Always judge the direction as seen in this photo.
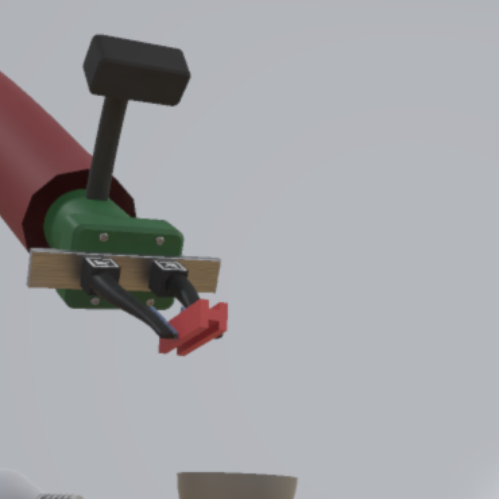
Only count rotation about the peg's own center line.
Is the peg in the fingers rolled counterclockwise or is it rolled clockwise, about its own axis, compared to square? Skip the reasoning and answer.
clockwise
